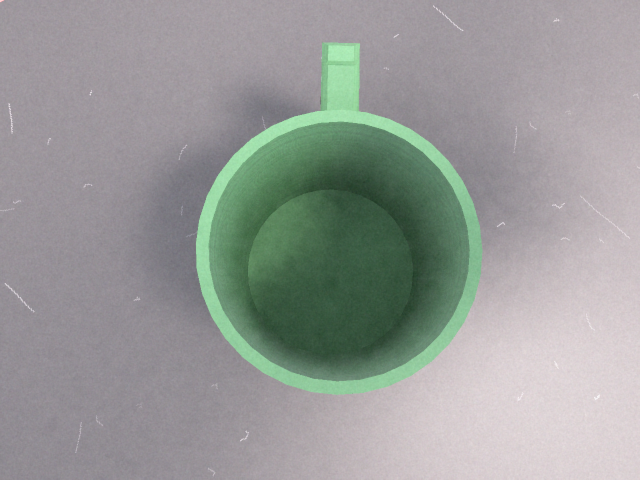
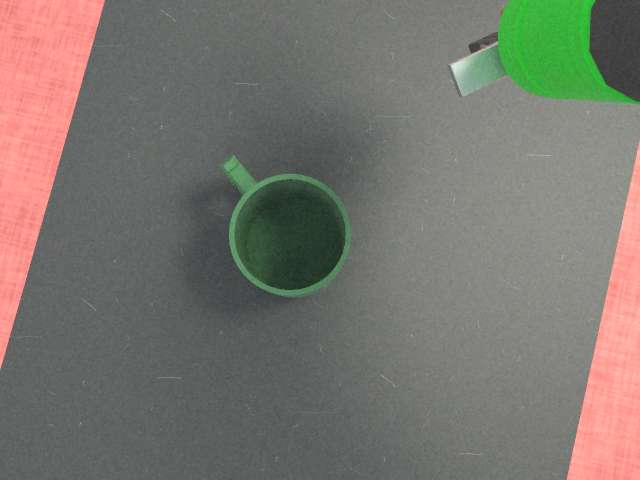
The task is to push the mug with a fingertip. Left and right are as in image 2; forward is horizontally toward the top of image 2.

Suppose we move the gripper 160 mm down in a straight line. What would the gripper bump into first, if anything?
The table
